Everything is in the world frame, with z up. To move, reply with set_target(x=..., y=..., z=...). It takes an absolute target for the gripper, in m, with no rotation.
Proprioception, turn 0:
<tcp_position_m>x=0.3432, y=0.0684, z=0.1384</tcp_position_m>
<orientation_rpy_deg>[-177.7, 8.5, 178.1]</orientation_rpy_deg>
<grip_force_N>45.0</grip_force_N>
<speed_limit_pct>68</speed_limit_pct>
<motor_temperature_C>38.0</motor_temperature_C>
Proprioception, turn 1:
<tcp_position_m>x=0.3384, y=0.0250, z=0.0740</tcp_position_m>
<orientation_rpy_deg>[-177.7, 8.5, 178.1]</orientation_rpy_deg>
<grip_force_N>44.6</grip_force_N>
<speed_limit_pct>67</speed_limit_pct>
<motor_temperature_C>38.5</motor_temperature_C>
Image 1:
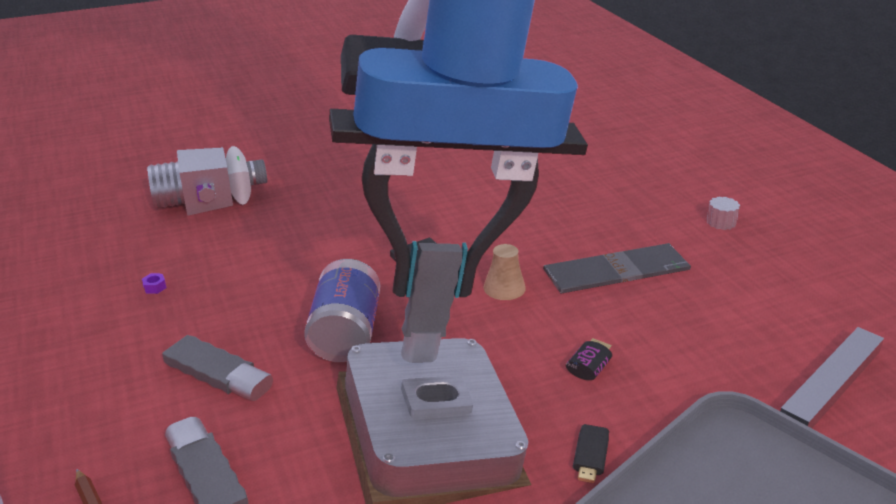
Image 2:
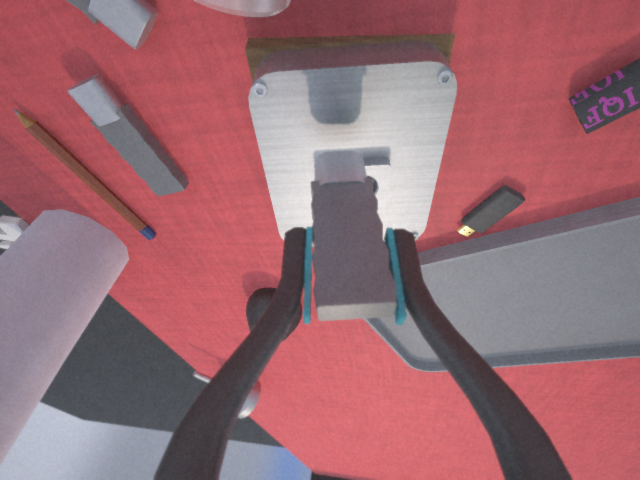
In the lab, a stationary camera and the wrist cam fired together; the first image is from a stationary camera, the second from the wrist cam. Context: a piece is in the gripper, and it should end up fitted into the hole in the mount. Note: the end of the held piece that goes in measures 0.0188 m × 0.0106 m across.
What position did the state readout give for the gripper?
x=0.3384, y=0.0250, z=0.0740
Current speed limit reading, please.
67%
